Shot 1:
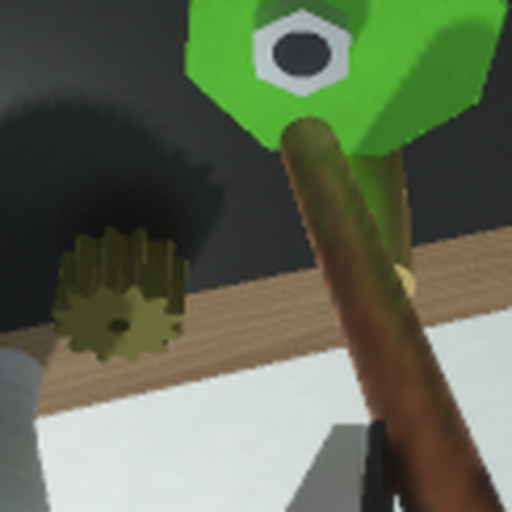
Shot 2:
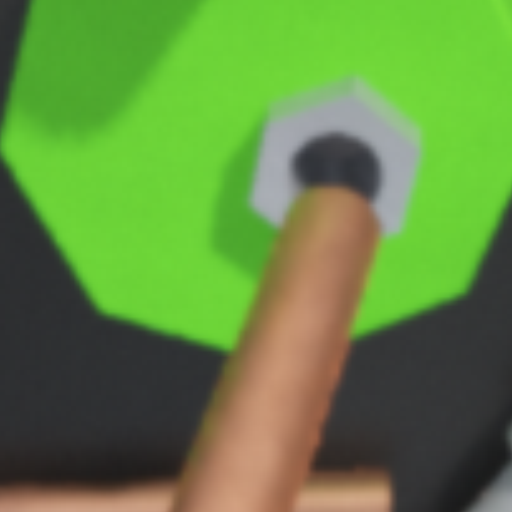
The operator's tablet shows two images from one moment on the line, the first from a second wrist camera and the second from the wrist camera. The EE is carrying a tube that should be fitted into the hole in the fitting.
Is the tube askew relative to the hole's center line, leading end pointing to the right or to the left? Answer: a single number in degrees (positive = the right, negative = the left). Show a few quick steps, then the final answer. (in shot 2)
Leading end at (332, 227)
30 mm back along its center line: (265, 415)
If it were straight, that would be at (322, 363)
The difference has a component of 53.6 px to the left
At about 10.48 px/mm, that's 53.6 / 10.48 = 5.1 mm
Its tail end leans asin(5.1 / 30) = 10° that way, so its leading end points to the right
Answer: 10

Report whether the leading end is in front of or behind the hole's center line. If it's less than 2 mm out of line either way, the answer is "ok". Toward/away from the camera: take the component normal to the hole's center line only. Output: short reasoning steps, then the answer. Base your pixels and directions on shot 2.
Shot 2: leading end at (332, 227), hole at (334, 178)
Shot 1: leading end at (307, 142), hole at (302, 54)
Let g be the gap along the axis, d the offset away from shot 2's camera, and s the offset to the right in shot 2
s ≈ 0.3 mm
In shot 2 it looks 5.3 mm out along the axis: 0.39 g + 0.92 d = 5.3
In shot 1 it looks 16.5 mm out along the axis: 0.6 g - 0.8 d + 0.08 s = 16.5
Solving: g = 22.5 mm, d = -3.8 mm
Answer: In front

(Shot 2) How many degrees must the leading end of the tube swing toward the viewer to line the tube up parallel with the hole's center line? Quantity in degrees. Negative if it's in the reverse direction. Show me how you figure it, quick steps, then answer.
Leading end at (332, 227)
30 mm back along its center line: (265, 415)
If it were straight, that would be at (322, 363)
The difference has a component of 61.9 px away from the viewer
At about 8.94 px/mm, that's 61.9 / 8.94 = 6.9 mm
Its tail end leans asin(6.9 / 30) = 13° that way, so its leading end points toward the viewer
Answer: -13
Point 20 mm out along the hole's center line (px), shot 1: (306, 119)
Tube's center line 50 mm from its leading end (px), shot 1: (367, 293)
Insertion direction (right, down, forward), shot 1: [-0.16, -0.71, 0.69]
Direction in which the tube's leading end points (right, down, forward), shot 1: [-0.31, -0.50, 0.81]
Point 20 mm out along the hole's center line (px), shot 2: (328, 249)
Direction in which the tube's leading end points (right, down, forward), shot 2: [0.32, -0.71, 0.62]
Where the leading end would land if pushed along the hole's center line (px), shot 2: (338, 149)
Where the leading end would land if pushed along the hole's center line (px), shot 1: (303, 69)
